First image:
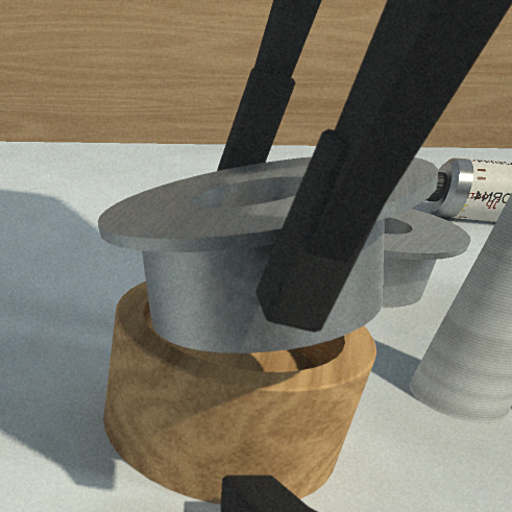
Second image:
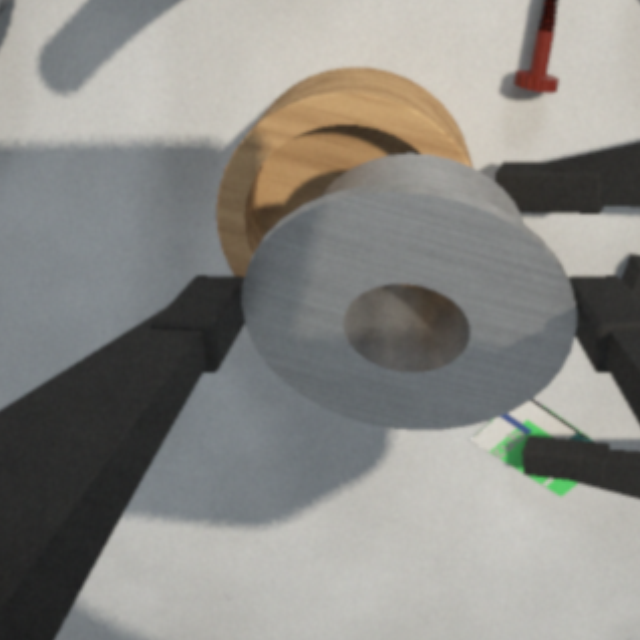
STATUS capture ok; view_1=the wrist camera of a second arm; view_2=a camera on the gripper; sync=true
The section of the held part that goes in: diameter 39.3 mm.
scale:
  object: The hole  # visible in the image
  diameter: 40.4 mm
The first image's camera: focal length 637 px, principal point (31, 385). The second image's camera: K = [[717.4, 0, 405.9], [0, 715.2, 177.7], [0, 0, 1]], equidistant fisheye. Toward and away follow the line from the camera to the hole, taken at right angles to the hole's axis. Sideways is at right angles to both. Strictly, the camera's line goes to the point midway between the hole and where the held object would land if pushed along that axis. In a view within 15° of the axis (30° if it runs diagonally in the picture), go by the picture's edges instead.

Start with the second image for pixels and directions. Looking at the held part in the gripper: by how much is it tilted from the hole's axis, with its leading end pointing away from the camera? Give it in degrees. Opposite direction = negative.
-15
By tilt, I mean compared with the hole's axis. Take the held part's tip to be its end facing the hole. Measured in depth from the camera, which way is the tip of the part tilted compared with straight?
Toward the camera
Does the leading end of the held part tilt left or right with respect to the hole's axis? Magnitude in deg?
Right, 4°
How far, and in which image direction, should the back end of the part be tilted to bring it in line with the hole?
4° to the right
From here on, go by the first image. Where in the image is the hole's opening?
(240, 320)
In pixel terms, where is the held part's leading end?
(260, 307)
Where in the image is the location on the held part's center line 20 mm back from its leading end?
(253, 197)
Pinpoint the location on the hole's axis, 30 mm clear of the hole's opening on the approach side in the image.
(275, 174)
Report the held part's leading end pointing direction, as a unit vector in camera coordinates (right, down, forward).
[0.21, 0.88, 0.42]
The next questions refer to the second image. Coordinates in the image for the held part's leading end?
(417, 247)
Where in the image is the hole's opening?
(348, 226)
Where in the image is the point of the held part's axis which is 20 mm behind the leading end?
(406, 326)
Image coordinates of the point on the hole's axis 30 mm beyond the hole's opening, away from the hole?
(333, 301)
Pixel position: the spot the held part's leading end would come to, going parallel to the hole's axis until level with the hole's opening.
(416, 227)
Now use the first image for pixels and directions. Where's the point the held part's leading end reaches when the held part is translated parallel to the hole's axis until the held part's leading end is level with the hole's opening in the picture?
(249, 351)
